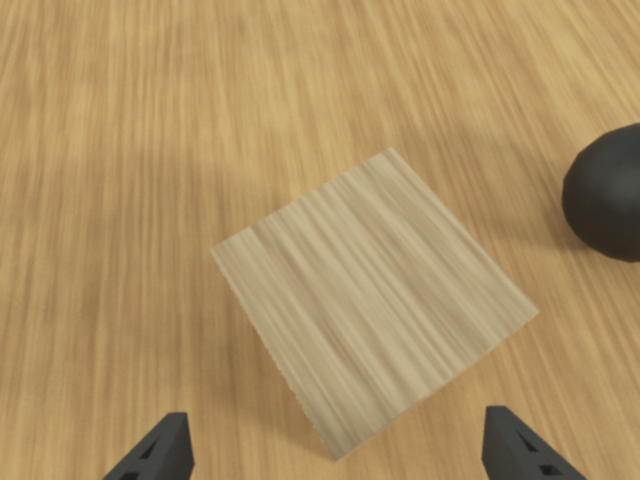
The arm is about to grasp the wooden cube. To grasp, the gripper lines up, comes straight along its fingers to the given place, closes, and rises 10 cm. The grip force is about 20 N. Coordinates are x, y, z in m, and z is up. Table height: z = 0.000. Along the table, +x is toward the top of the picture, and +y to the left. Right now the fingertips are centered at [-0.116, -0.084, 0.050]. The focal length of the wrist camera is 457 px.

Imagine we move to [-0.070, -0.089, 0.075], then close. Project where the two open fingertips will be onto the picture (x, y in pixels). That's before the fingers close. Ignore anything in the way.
[208, 209] and [506, 200]

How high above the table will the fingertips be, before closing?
0.075 m

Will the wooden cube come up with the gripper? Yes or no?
No

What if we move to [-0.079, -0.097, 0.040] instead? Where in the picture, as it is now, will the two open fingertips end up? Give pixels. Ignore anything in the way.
[262, 298] and [498, 292]
